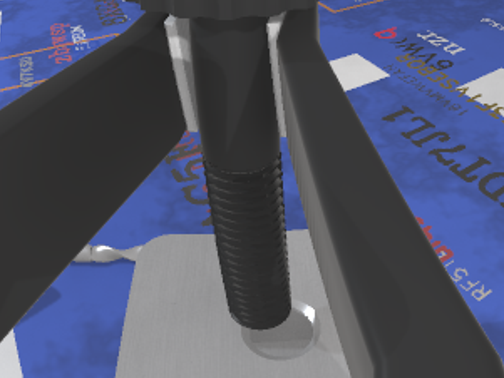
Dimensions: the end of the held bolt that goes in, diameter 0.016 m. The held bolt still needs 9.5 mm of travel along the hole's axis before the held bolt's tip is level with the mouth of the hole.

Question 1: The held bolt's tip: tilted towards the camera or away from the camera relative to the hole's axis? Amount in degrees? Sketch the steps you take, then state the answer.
If it were straight, the held bolt would be seen about 36° from end-on
It's seen about 39° from end-on
Its back end leans 39 - 36 = 3° away from the camera, so its tip points towards the camera
=> 3 deg towards

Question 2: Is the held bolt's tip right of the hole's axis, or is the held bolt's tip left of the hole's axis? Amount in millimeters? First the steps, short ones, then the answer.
Tip at [260, 307], hole at [280, 327]
Gap along the axis ≈ 9.5 mm
Pushed straight in, it lands at [265, 327]
Its miss has a component of 15.2 px left
Scale that way ≈ 3.83 px/mm
Offset = 15.2 / 3.83 = 4.0 mm
=> 4.0 mm left

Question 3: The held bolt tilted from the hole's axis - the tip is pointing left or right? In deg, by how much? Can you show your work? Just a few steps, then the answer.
Tip at [260, 307]
50 mm back along its center line: [241, 147]
If it were straight, that would be at [231, 156]
The difference has a component of 10.2 px right
At about 5.13 px/mm, that's 10.2 / 5.13 = 2.0 mm
Its back end leans asin(2.0 / 50) = 2° that way, so its tip points left
=> 2 deg left
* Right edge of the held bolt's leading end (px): [289, 304]
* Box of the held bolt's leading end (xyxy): [231, 286, 289, 329]
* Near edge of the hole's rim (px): [286, 353]
